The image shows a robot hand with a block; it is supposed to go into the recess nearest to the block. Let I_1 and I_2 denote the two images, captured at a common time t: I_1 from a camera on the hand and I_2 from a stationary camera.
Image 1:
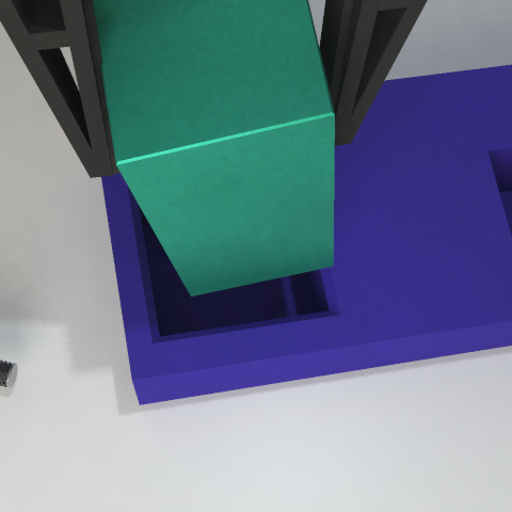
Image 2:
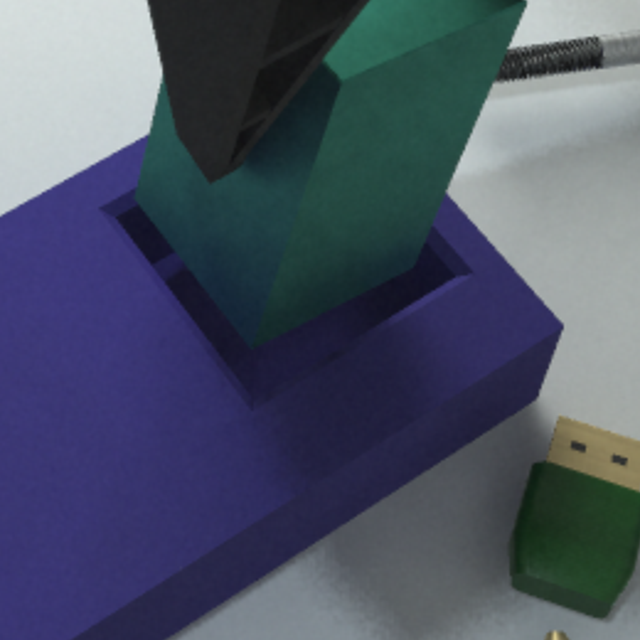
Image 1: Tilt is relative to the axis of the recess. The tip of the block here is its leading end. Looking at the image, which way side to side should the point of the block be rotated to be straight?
Left
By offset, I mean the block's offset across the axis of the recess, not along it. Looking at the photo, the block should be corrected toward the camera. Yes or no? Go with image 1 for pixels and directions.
Yes
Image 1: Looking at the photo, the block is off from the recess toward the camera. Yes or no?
No
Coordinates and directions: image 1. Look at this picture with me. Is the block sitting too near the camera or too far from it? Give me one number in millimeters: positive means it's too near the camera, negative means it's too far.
-2.7 mm
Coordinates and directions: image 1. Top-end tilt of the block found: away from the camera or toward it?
The top end is tilted 3° toward the camera.
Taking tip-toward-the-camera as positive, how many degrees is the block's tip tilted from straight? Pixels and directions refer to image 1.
-3 degrees
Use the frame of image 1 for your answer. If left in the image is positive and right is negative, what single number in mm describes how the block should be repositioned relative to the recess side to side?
+3.0 mm
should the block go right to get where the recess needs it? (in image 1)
no
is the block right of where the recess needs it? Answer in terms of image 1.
yes
